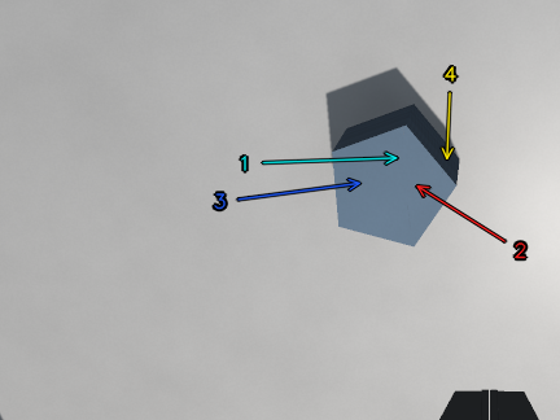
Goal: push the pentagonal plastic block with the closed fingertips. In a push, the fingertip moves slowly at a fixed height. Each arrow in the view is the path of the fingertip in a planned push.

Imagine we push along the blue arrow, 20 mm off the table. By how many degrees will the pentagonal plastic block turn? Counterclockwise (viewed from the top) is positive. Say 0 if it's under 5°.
0

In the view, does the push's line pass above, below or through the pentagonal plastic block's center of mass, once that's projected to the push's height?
Through it
